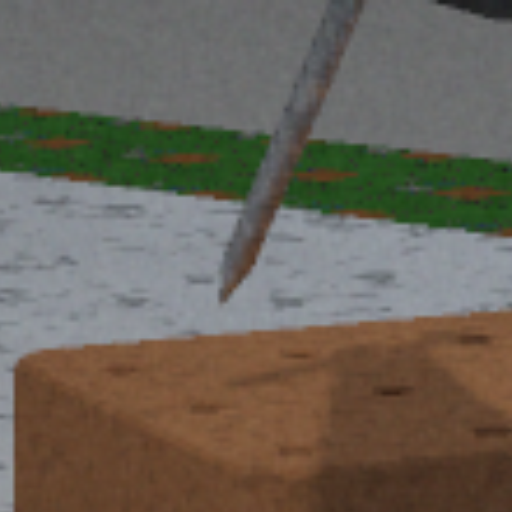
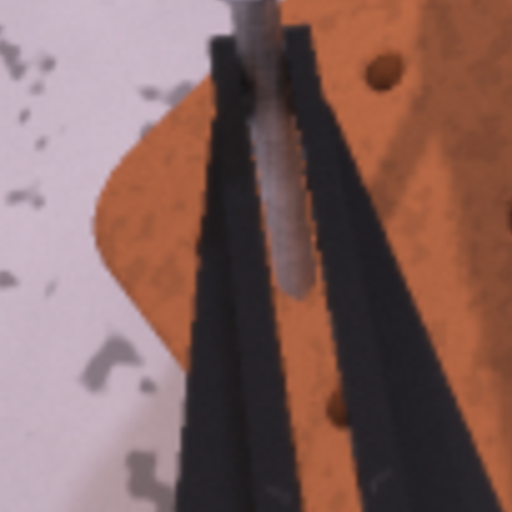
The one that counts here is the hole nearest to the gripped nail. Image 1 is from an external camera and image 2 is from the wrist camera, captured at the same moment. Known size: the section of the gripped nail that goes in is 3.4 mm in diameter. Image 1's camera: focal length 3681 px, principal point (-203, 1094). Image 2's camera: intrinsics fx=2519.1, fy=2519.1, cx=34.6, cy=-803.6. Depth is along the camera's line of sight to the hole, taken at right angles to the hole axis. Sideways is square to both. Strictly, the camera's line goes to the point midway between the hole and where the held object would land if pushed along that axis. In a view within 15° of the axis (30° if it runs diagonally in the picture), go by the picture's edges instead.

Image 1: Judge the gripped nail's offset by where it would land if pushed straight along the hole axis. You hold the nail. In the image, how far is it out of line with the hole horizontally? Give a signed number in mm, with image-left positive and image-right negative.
-2 mm
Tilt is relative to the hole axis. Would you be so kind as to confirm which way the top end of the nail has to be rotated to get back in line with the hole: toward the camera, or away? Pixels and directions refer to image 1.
Away
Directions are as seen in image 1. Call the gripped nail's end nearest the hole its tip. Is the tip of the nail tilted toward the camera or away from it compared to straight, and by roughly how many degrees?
Away from the camera, 14°
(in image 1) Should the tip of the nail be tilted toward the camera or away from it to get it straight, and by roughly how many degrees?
Toward the camera, 14°
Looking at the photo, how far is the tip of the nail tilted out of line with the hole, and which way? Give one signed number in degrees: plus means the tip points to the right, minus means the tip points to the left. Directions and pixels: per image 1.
-20°
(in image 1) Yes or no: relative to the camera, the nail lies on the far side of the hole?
Yes
